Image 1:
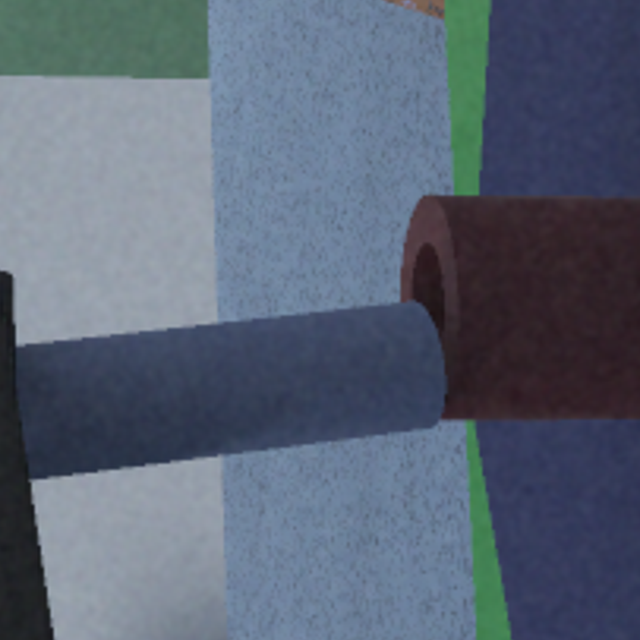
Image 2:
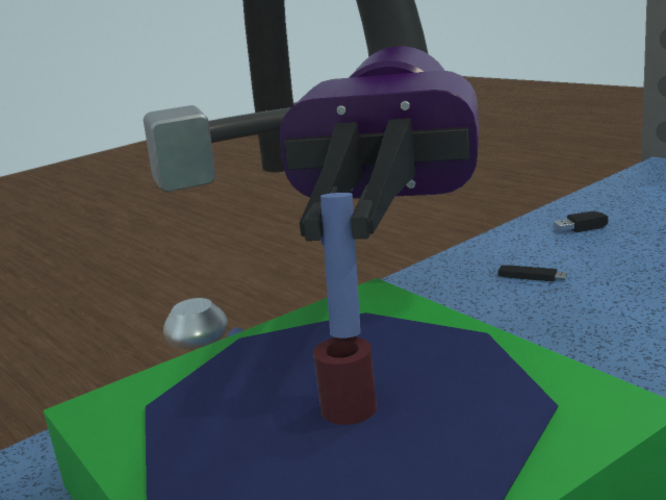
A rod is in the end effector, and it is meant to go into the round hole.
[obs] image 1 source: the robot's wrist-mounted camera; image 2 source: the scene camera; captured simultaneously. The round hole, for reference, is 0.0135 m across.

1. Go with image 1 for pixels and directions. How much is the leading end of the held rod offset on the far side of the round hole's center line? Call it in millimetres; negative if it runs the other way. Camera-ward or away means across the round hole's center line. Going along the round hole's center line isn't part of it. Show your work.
Image 1: tip at (420, 364), round hole at (427, 307)
Image 2: tip at (345, 332), round hole at (342, 349)
Let g be the gap along the axis, d the offset away from image 1's camera, and s the offset downward in image 1
s ≈ 5.8 mm
In image 1 it looks 0.7 mm out along the axis: 0.97 g + 0.26 d = 0.7
In image 2 it looks 6.6 mm out along the axis: 0.88 g - 0.42 d + 0.21 s = 6.6
Solving: g = 2.7 mm, d = -7.2 mm
Answer: -7.2
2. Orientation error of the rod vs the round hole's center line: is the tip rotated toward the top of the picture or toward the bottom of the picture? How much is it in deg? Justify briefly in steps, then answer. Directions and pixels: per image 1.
Tip at (420, 364)
30 mm back along its center line: (124, 400)
If it were straight, that would be at (117, 365)
The difference has a component of 34.3 px toward the bottom of the picture
At about 10.53 px/mm, that's 34.3 / 10.53 = 3.3 mm
Its back end leans asin(3.3 / 30) = 6° that way, so its tip points toward the top of the picture
Answer: 6 degrees up
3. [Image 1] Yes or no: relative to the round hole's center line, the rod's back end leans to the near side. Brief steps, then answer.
If it were straight, the rod would be seen about 75° from end-on
It's seen about 69° from end-on
Its back end leans 75 - 69 = 6° to the near side, so its tip points to the far side
Answer: yes
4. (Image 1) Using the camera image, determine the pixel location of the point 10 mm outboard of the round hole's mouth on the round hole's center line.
(331, 306)
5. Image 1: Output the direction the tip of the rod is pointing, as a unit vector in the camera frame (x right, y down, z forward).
[0.97, -0.08, 0.24]
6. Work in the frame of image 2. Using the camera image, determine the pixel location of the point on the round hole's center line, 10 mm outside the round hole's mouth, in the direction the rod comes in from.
(339, 327)
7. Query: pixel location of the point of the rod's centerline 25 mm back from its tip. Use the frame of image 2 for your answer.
(341, 273)
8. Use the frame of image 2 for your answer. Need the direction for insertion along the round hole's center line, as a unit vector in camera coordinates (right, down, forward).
[0.11, 0.93, 0.36]
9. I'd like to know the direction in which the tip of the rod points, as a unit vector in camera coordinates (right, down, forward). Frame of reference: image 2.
[0.06, 0.98, 0.21]
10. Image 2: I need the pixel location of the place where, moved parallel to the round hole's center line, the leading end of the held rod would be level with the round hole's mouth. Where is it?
(345, 338)
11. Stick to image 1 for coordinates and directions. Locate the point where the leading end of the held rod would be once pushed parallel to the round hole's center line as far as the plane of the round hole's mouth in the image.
(446, 364)
